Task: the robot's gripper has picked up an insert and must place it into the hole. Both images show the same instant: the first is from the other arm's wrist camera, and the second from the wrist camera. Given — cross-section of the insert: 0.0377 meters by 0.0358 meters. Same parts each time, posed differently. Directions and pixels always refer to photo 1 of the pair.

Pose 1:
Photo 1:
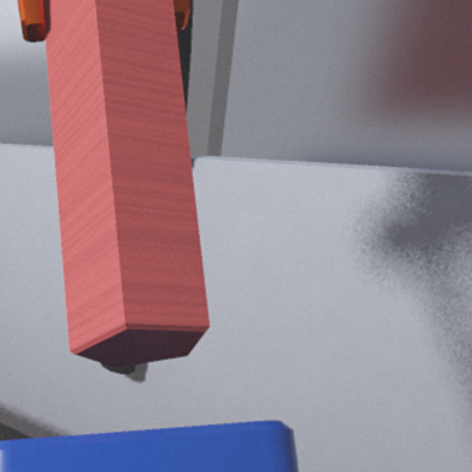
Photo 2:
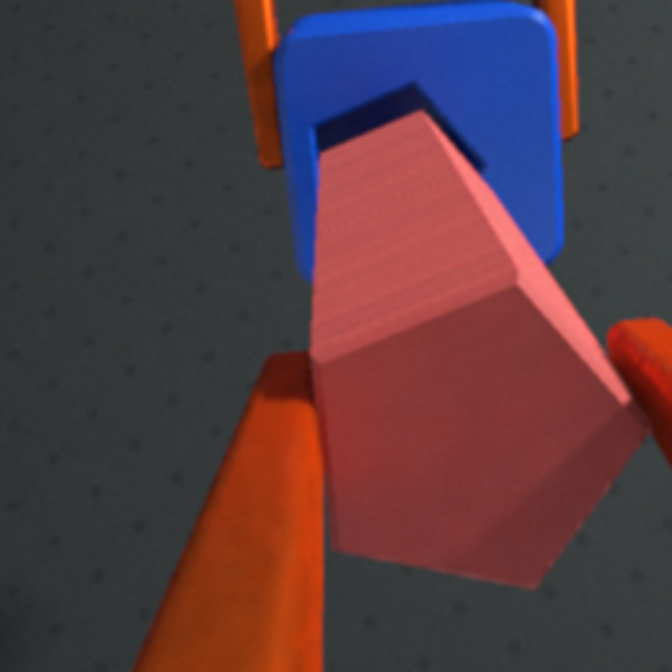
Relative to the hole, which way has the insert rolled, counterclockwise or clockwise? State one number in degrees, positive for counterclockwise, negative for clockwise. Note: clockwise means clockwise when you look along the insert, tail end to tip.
0.0
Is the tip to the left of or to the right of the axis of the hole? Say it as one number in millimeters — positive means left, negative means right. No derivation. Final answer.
0
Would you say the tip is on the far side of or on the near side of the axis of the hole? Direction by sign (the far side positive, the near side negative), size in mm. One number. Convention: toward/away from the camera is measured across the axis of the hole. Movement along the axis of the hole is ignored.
0
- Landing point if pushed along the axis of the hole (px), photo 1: [150, 445]

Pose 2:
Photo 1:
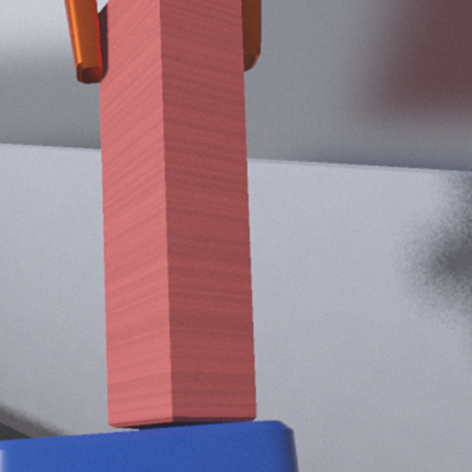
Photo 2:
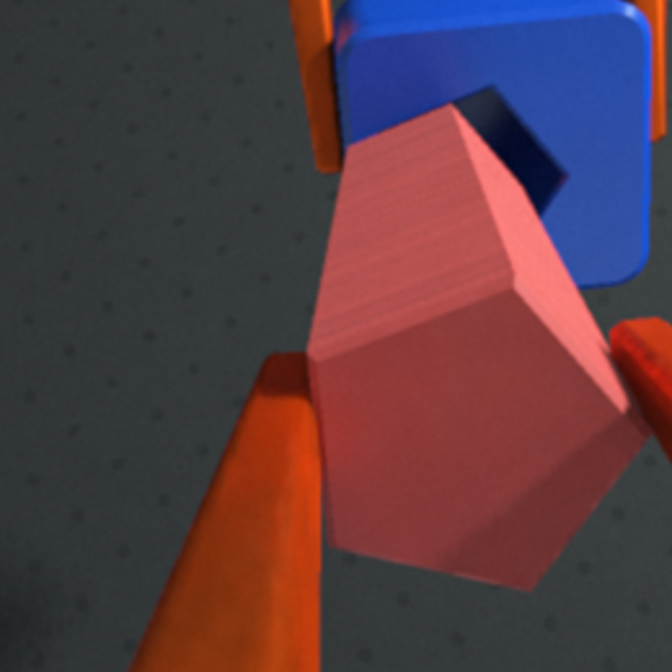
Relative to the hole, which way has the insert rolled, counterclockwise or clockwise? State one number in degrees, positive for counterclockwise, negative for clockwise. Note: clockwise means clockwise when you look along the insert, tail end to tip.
0.0
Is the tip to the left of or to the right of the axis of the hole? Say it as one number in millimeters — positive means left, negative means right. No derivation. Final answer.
-9
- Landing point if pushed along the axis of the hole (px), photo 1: [183, 442]

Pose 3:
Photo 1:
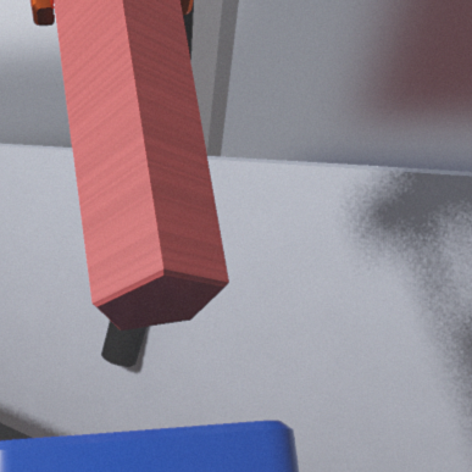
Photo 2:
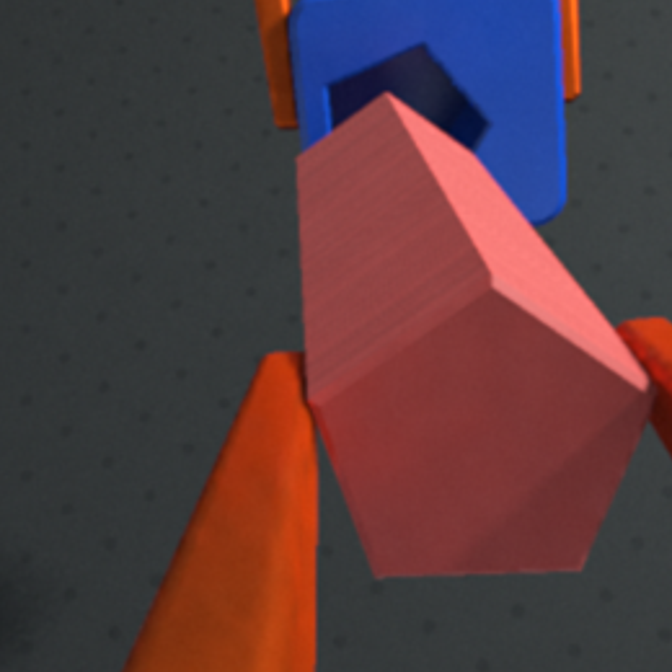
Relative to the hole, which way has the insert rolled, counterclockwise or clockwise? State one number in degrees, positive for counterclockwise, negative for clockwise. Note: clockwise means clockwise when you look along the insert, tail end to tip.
12.7
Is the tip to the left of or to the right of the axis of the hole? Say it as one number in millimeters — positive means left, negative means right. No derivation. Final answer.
-6
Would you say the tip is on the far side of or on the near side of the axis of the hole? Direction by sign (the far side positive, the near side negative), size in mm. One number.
5
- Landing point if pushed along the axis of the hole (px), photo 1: [173, 445]

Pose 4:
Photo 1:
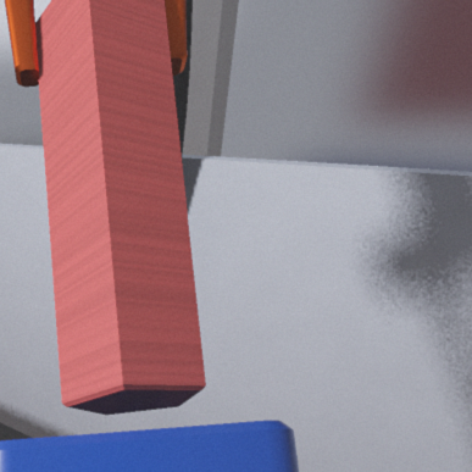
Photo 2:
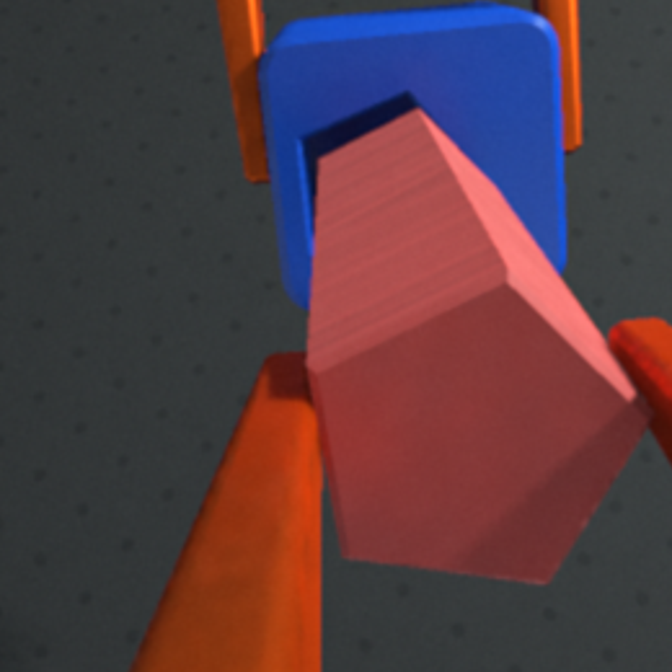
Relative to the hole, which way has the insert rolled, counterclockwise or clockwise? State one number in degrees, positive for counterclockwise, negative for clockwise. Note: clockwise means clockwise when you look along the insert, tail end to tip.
3.9
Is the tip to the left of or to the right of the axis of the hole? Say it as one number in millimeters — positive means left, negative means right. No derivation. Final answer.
3
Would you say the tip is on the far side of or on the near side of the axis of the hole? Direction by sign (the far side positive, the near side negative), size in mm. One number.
-1
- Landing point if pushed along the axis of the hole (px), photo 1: [139, 446]

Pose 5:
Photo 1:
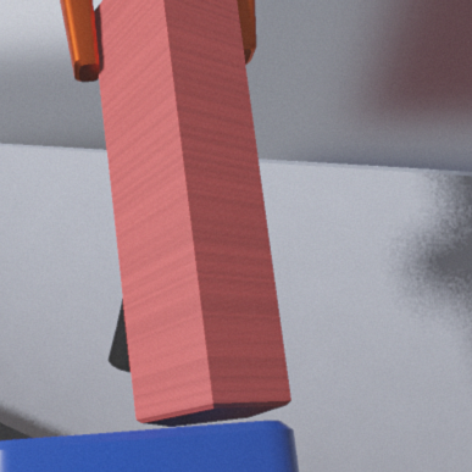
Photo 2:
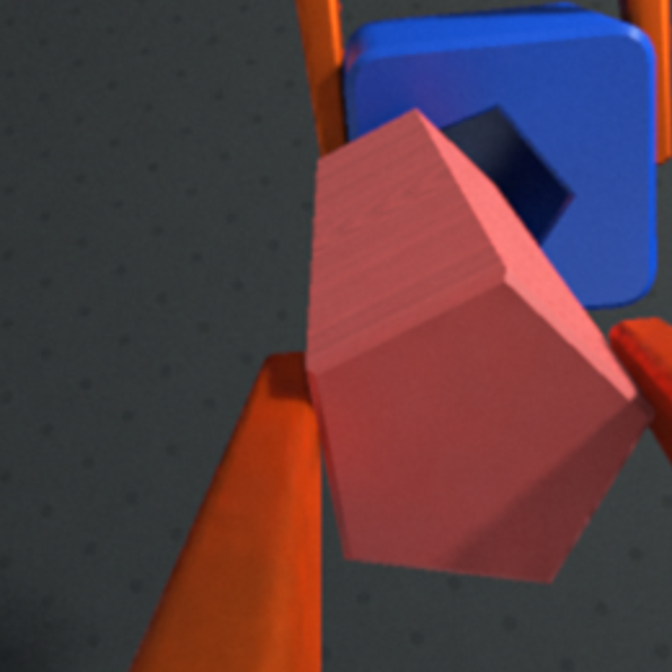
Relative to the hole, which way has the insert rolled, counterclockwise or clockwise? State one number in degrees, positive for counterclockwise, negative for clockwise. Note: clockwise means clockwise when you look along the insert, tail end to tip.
4.6
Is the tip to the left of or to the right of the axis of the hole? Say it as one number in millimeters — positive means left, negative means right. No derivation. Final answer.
-16
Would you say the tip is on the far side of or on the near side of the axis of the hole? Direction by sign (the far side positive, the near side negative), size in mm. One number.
-1
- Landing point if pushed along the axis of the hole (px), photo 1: [213, 438]

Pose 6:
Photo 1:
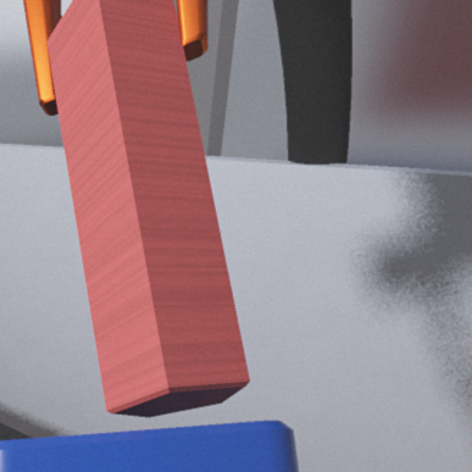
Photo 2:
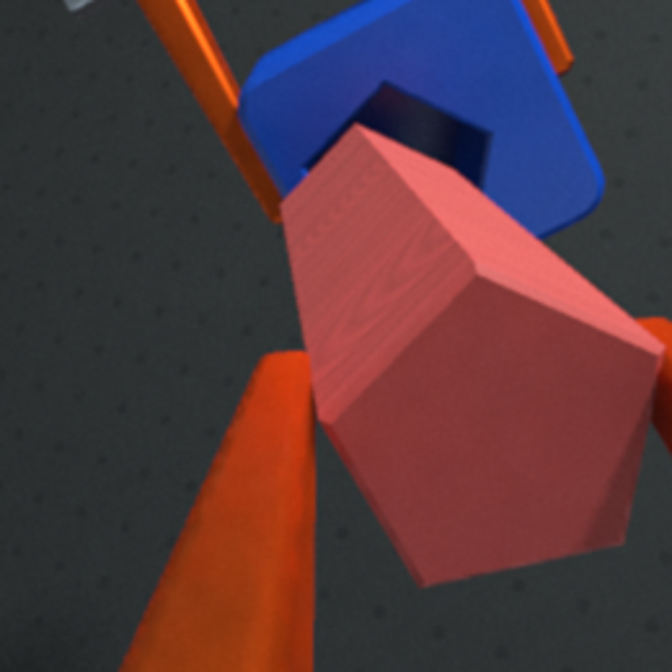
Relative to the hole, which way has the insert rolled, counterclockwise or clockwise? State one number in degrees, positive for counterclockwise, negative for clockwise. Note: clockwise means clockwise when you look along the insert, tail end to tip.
0.1
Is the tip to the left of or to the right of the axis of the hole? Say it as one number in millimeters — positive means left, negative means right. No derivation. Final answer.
-9
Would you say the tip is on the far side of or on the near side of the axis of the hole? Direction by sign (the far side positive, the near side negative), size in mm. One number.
2
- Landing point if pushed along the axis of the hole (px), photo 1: [182, 443]
